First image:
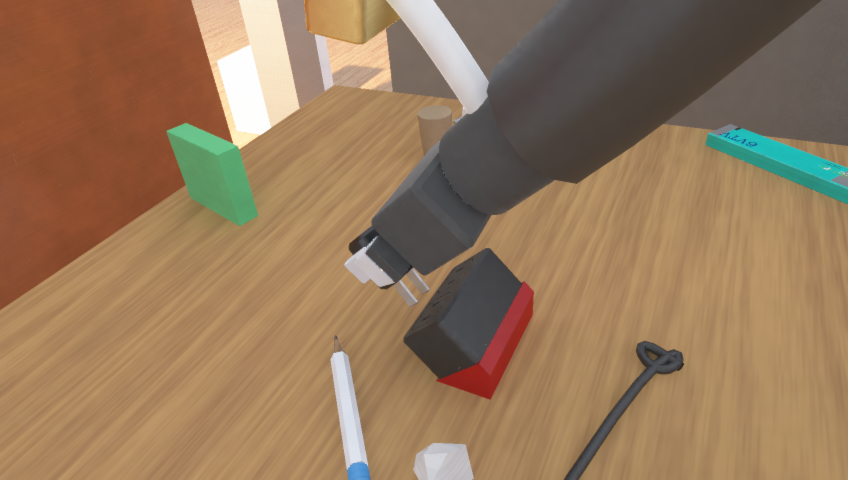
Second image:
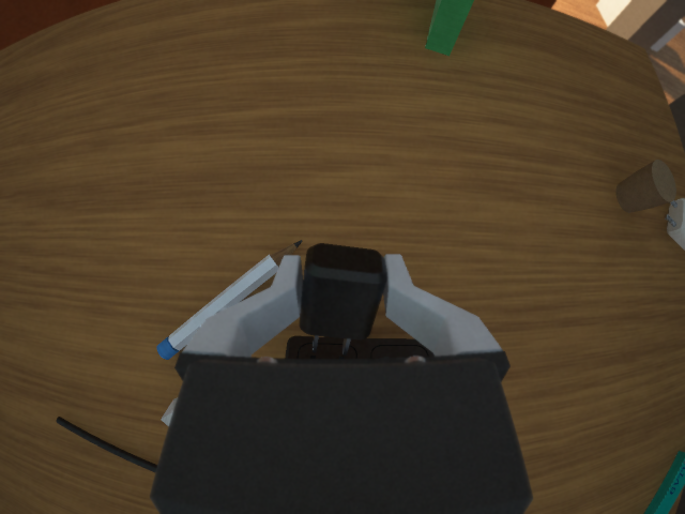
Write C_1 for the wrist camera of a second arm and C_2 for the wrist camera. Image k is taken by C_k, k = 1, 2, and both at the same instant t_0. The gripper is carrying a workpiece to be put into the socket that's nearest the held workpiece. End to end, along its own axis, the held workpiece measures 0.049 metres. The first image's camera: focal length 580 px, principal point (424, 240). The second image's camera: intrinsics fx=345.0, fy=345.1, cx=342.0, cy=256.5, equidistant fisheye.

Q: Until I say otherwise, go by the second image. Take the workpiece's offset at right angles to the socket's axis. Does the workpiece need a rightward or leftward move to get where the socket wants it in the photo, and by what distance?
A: Leftward, 1 mm
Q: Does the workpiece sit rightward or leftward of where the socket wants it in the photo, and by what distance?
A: Rightward, 1 mm
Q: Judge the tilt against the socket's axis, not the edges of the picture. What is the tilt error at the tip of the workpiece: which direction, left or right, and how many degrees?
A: Left, 6°
